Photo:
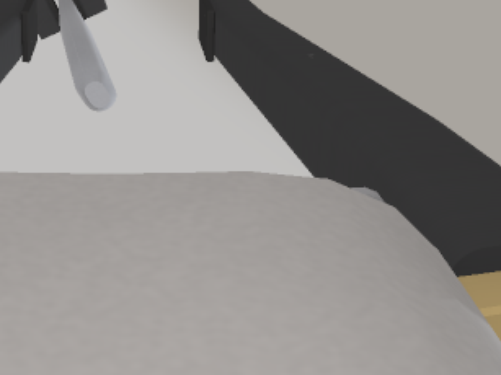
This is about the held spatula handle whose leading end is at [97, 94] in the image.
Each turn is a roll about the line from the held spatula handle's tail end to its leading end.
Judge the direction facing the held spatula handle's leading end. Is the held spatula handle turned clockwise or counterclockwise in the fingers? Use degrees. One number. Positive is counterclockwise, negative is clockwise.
7.3
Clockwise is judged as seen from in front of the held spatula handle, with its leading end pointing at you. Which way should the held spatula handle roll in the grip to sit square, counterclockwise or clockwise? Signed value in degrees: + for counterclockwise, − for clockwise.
-7.3
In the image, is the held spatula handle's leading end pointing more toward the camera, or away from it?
toward
